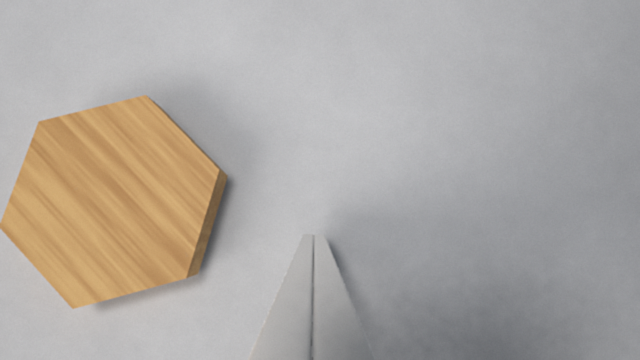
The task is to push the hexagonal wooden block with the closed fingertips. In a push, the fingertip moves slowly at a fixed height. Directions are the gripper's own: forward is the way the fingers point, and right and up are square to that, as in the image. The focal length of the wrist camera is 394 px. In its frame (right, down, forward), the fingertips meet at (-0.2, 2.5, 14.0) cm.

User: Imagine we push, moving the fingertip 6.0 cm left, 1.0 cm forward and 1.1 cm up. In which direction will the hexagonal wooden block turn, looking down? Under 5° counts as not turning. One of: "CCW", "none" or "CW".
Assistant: none

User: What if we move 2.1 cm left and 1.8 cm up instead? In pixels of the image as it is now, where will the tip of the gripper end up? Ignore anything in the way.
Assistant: (251, 211)
